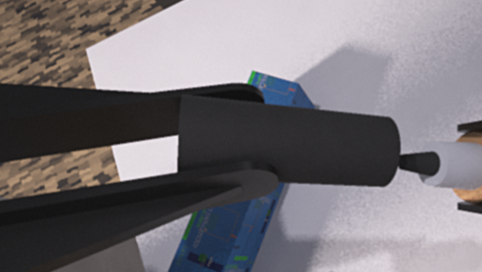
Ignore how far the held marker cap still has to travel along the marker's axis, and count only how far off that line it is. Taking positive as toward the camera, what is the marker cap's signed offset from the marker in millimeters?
+3.0 mm
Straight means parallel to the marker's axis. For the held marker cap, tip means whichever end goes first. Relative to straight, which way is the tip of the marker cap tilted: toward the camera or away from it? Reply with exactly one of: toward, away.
toward
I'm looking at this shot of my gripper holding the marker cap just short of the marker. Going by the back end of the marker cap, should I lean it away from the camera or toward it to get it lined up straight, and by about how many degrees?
Toward the camera, 10°
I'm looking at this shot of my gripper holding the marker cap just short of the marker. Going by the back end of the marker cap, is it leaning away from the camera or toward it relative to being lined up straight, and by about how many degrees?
Away from the camera, 10°
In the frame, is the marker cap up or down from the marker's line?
It's up from the line in the frame.
